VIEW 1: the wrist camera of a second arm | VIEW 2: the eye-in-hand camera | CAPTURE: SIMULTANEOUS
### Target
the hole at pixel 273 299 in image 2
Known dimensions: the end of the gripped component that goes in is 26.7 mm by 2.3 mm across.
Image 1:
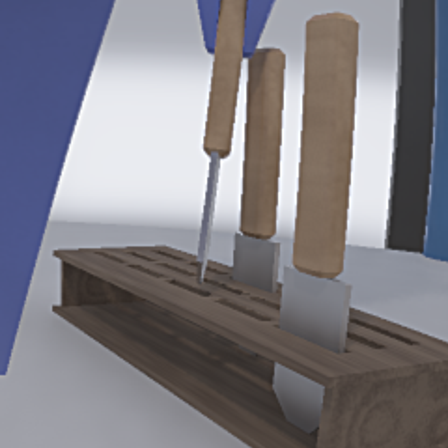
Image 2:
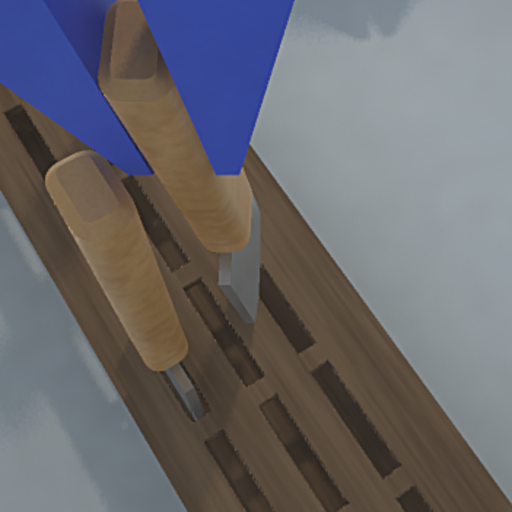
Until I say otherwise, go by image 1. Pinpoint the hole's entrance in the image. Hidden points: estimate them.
(188, 287)
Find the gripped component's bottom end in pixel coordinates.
(199, 283)
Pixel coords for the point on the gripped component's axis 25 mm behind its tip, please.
(208, 213)
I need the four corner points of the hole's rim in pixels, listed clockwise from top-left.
(163, 280), (175, 279), (215, 295), (203, 296)
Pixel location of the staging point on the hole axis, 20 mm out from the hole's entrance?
(191, 232)
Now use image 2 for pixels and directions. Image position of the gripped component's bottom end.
(257, 275)
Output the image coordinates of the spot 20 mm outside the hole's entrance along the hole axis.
(270, 268)
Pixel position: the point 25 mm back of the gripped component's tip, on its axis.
(242, 246)
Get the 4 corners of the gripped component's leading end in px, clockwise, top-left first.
(256, 253), (260, 253), (258, 296), (253, 296)
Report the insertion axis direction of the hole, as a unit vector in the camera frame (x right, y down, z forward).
[-0.07, 0.46, 0.88]
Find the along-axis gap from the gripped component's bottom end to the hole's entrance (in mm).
2.8
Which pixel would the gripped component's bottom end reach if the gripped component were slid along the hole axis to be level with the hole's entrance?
(257, 279)
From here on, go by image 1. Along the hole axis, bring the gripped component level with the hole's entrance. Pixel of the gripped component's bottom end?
(198, 291)
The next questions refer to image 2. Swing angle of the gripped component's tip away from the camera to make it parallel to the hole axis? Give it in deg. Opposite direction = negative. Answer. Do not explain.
-7
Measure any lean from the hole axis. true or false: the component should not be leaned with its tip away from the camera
true
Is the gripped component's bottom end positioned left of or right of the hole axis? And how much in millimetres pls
3.3 mm left
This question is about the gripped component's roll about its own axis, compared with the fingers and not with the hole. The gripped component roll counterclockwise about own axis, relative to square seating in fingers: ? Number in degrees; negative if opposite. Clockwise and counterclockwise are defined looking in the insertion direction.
0
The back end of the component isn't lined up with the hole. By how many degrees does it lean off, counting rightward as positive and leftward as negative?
-5°
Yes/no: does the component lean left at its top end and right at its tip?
yes
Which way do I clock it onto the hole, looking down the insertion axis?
Counterclockwise
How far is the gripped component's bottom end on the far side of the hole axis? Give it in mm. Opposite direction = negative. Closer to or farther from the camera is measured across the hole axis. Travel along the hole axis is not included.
5.8
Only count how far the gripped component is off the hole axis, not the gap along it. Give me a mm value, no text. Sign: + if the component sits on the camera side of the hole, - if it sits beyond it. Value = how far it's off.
-5.8
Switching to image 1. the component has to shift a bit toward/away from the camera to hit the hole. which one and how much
away, 5.5 mm
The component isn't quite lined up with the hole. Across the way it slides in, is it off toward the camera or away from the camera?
toward
